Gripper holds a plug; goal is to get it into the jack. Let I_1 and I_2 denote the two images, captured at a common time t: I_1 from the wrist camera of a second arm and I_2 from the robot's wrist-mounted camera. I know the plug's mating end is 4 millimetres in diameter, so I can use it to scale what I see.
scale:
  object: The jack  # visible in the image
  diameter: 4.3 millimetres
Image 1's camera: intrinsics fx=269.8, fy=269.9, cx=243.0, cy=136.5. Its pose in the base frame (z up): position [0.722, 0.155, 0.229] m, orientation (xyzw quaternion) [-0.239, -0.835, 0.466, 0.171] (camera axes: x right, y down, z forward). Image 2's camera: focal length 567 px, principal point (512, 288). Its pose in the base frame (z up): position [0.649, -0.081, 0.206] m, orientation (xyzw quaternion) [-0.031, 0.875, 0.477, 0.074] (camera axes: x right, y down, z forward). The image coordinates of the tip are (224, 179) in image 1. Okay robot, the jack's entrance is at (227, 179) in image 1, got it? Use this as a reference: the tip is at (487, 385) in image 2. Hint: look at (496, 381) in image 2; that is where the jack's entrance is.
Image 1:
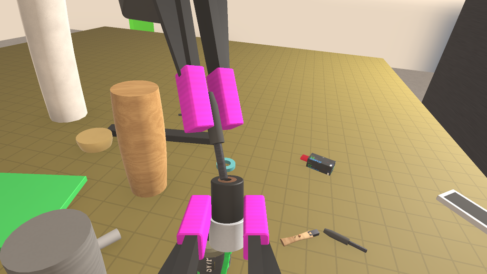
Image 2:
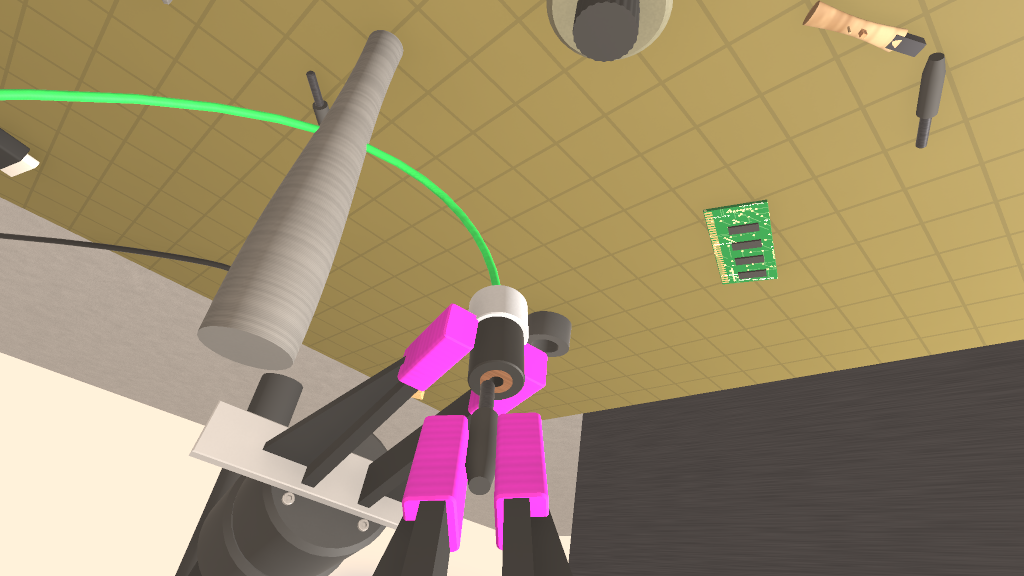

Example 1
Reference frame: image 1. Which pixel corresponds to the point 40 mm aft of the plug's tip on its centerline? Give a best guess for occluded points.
(209, 100)
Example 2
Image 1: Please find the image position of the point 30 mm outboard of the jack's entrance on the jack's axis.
(226, 118)
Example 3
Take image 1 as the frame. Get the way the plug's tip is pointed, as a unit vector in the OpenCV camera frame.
[0.19, 0.98, -0.11]
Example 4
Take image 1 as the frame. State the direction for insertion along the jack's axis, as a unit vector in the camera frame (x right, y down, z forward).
[0.00, 0.99, 0.15]
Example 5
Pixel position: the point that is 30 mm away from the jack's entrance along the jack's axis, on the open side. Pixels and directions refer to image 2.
(493, 473)
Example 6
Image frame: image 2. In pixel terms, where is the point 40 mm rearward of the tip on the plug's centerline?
(480, 474)
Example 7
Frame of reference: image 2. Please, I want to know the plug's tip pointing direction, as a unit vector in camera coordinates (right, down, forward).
[0.00, -0.32, 0.95]
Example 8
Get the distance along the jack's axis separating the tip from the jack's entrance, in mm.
0.6 mm
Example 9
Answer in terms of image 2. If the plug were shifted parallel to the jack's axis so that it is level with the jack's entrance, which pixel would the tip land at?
(487, 383)
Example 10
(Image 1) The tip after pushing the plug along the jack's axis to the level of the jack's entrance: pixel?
(224, 181)
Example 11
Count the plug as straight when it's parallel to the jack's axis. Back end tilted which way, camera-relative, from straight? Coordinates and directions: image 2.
Toward the camera.
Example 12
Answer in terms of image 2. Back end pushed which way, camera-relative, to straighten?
Away from the camera.
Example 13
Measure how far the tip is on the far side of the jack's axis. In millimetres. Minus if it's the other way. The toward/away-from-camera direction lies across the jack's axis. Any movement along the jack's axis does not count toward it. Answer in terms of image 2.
+1.0
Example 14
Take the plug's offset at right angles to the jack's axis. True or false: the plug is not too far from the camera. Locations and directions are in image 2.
False
